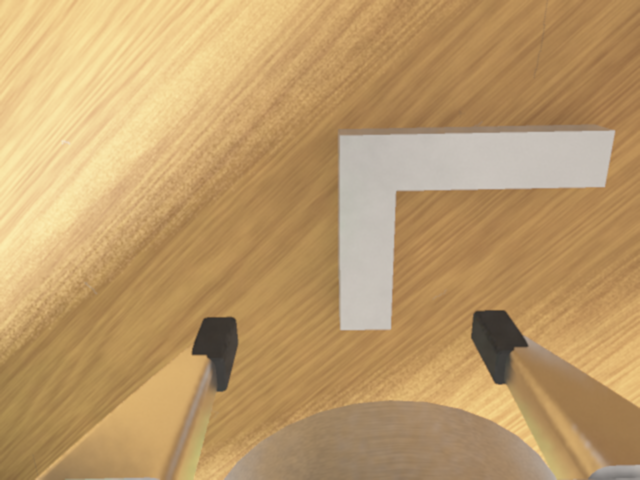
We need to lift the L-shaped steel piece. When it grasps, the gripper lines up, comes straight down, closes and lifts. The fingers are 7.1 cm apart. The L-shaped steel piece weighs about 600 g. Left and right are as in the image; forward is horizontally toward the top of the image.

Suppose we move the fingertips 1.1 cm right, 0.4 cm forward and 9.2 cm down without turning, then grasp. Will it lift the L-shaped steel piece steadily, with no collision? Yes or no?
Yes

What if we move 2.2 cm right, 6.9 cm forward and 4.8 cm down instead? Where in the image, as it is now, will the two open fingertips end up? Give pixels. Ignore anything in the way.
[309, 82] and [516, 77]

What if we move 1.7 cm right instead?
[292, 330] and [525, 325]

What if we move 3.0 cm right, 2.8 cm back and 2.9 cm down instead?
[332, 355] and [521, 350]

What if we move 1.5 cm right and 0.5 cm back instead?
[287, 344] and [518, 338]

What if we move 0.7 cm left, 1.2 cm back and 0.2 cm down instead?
[218, 361] and [443, 356]

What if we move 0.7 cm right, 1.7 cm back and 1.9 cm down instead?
[267, 346] and [471, 341]
